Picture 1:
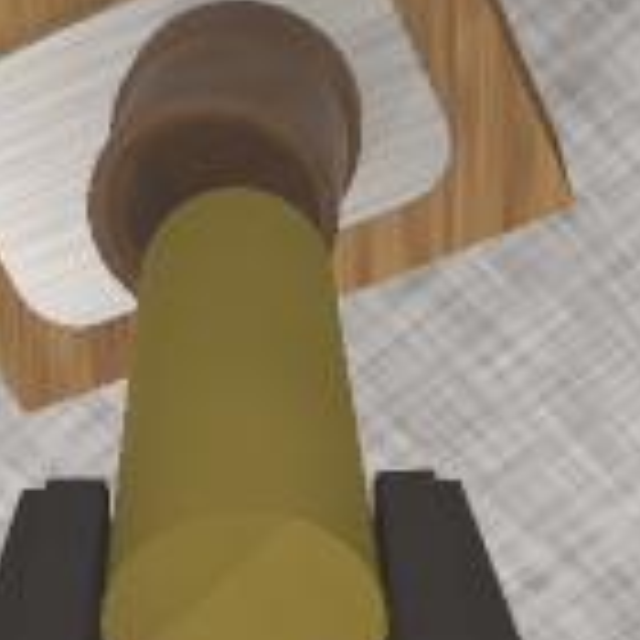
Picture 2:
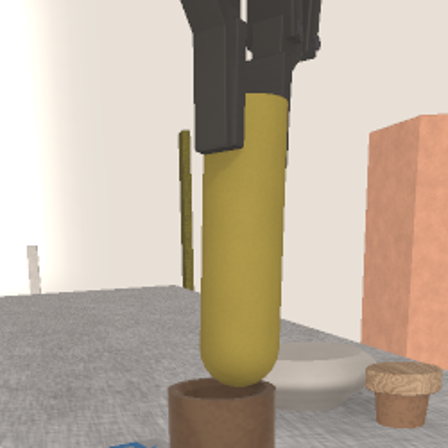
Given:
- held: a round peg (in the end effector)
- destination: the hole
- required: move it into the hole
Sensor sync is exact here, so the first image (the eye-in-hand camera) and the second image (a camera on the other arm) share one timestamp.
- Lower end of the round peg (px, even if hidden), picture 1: (235, 246)
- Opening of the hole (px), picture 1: (211, 213)
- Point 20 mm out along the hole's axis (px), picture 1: (192, 278)
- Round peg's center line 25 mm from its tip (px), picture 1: (237, 329)
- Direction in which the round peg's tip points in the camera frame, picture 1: [0.01, -0.32, 0.95]
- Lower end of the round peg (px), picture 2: (238, 386)
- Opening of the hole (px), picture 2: (220, 388)
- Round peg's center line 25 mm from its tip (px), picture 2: (240, 306)
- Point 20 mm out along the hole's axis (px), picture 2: (219, 325)
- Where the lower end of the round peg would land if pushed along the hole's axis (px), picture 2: (238, 387)
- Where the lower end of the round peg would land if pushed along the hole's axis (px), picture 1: (236, 245)

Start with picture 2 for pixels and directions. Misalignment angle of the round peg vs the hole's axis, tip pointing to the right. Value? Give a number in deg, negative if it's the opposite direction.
-2

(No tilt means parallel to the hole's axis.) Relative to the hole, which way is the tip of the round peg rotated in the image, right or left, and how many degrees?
Left, 2 degrees

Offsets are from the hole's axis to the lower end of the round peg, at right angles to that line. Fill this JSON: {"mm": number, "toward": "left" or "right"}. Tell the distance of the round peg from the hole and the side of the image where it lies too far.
{"mm": 5.5, "toward": "right"}

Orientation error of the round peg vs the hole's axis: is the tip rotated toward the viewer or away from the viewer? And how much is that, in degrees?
6° toward

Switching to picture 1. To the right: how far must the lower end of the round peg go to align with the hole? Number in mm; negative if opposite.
-4.2
